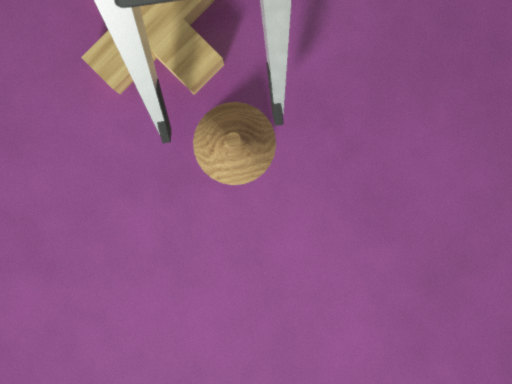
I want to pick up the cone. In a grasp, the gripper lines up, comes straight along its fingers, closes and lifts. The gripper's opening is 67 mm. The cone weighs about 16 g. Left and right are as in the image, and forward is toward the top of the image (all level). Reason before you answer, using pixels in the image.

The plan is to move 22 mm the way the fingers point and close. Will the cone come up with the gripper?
Open fingertips: [178, 162] and [276, 147]
Their height above the table: 12 mm
Way in: clear.
The fingers overlap it by 19 mm from their tips.
They meet a corner or a slope.
That's too steep for friction to hold.
Answer: No
